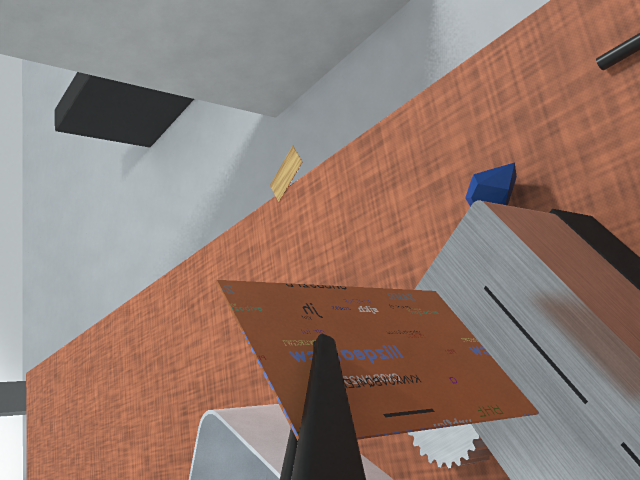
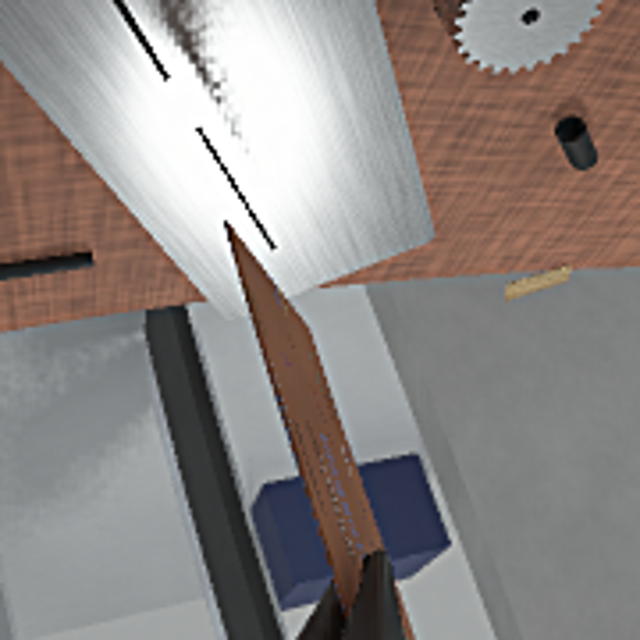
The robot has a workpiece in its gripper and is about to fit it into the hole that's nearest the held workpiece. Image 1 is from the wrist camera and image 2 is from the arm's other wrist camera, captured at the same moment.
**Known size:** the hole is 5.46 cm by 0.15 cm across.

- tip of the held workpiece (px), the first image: (482, 347)
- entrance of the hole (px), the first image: (531, 340)
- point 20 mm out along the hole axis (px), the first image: (495, 341)
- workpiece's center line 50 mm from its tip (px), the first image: (365, 350)
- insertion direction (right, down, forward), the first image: [0.79, 0.08, 0.61]
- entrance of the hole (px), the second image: (239, 194)
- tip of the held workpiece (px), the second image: (271, 281)
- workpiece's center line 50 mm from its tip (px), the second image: (340, 492)
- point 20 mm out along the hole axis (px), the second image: (261, 261)
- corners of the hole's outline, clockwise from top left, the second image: (195, 129), (201, 126), (276, 247), (270, 249)
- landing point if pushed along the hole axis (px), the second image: (242, 189)
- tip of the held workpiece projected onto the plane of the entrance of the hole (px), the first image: (532, 345)

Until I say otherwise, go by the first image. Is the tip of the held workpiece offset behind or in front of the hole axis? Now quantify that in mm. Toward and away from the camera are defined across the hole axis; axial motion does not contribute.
in front, 0.1 mm

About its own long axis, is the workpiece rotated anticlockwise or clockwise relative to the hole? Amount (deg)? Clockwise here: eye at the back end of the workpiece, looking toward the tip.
anticlockwise, 2°

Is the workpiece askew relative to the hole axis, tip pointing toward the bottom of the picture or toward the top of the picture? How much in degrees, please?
0°

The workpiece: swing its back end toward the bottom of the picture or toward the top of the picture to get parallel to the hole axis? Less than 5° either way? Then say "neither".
neither
